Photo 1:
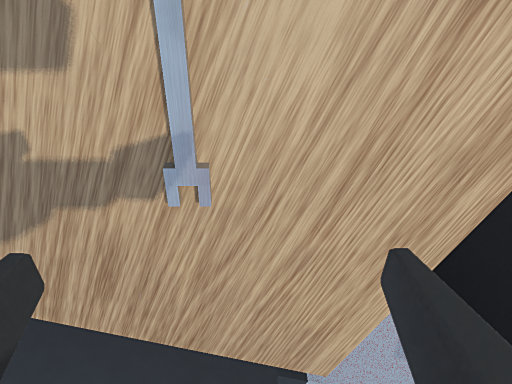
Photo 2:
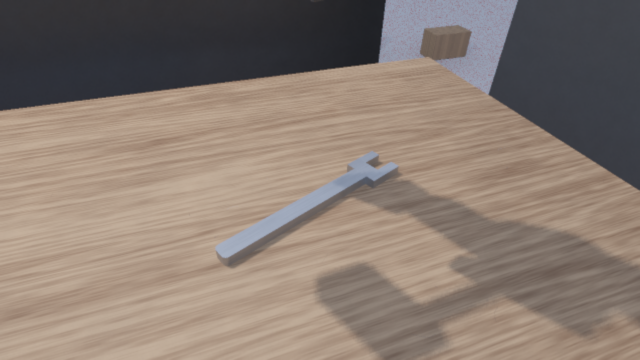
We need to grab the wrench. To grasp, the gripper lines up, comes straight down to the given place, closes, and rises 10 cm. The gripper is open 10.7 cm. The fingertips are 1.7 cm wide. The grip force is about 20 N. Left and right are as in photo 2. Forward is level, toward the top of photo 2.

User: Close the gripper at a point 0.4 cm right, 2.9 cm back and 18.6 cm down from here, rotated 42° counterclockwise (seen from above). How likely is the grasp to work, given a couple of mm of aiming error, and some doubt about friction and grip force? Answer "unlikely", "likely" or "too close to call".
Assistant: too close to call
